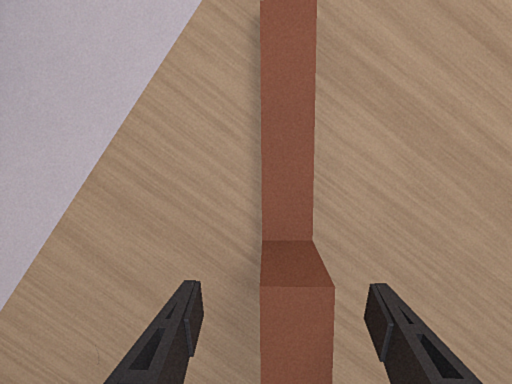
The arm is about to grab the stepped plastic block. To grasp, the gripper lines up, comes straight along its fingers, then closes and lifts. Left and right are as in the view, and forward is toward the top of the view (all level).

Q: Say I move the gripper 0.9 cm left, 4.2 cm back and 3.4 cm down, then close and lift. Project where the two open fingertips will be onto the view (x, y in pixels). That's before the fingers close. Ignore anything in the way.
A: [201, 338] and [321, 341]

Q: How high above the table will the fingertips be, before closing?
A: 2.9 cm

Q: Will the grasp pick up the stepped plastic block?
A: Yes
